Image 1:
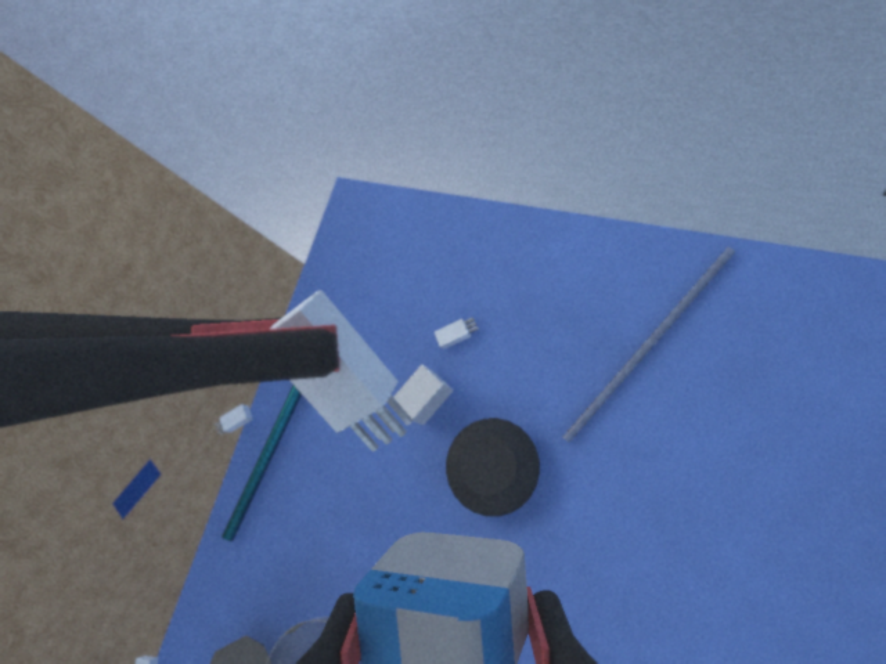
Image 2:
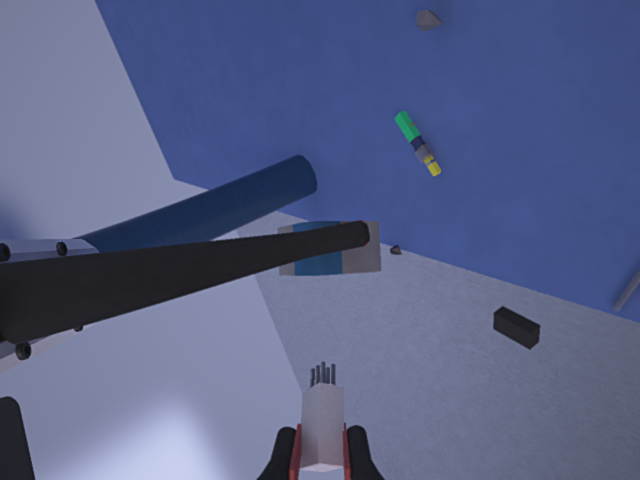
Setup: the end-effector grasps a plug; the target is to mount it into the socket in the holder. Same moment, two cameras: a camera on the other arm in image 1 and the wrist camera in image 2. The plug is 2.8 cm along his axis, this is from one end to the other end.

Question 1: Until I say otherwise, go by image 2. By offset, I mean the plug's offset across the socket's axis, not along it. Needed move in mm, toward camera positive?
2 mm
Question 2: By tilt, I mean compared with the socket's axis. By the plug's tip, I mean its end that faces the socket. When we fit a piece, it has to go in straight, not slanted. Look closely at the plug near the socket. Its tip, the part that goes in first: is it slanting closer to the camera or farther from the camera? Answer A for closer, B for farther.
B
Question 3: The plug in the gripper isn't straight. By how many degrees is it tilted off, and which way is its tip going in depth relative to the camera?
33°, tip away from the camera
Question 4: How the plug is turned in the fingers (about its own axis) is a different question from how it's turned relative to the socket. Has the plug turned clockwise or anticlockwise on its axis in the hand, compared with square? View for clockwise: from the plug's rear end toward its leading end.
clockwise
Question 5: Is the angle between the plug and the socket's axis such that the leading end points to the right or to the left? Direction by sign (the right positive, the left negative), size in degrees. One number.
3
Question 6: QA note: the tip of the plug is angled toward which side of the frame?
Right
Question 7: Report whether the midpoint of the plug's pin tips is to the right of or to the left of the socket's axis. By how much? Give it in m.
left, 0.001 m
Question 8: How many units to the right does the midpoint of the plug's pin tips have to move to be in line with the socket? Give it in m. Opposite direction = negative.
0.001
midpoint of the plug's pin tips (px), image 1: [392, 435]
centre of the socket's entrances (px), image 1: [398, 582]
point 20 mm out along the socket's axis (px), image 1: [388, 481]
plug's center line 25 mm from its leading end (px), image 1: [300, 329]
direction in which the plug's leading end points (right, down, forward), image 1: [0.61, 0.76, 0.22]
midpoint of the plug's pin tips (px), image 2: [322, 366]
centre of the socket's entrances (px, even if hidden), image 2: [321, 274]
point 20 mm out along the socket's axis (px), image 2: [324, 339]
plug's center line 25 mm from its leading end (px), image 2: [321, 455]
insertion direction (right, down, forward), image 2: [-0.04, -1.00, 0.04]
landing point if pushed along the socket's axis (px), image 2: [318, 274]
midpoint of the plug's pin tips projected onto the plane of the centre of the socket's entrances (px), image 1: [407, 583]
